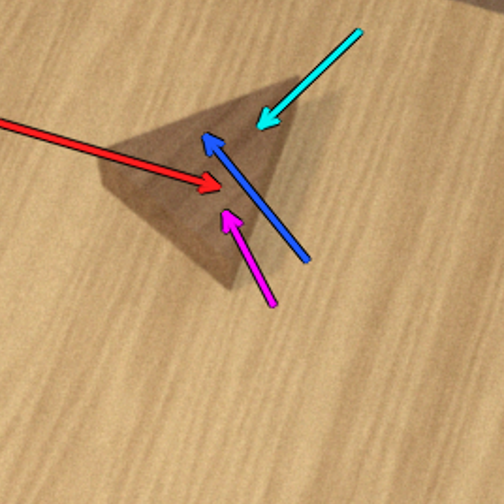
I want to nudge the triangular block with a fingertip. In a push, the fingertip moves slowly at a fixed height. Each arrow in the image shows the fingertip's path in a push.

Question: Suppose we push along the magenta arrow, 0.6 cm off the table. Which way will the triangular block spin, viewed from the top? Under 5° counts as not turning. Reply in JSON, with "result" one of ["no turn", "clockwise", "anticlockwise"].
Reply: {"result": "clockwise"}
